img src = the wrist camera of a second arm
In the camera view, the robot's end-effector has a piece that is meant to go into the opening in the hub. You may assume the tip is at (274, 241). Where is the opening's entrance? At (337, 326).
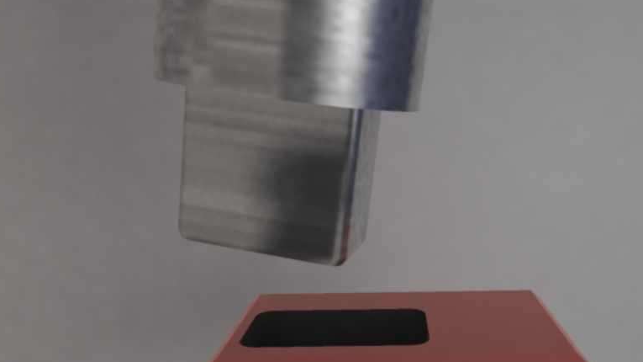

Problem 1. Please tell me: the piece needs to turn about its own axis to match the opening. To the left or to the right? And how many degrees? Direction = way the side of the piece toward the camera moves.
10.6° right
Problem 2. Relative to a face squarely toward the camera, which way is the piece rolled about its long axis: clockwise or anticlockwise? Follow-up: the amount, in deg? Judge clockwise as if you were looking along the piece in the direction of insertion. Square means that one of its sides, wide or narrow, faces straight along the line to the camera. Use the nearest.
19.2° clockwise
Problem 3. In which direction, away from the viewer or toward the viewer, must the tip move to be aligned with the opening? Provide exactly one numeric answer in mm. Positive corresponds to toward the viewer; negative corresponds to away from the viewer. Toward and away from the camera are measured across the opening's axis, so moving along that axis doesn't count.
2
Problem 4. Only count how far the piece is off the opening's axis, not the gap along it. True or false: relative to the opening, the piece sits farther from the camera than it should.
True
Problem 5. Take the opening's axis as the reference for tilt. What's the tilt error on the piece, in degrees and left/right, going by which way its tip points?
7.9° left
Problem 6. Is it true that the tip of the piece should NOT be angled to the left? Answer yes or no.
yes
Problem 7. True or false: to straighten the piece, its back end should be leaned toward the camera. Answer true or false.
false
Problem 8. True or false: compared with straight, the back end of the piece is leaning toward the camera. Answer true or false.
true
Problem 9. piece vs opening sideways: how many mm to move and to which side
8 mm, right
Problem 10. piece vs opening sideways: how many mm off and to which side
8 mm, left
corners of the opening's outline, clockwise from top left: (258, 310), (424, 308), (430, 345), (235, 347)
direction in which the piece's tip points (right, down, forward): [-0.12, 0.97, 0.23]
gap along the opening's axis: 12 mm
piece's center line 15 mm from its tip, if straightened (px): (268, 129)
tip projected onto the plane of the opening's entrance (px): (278, 325)
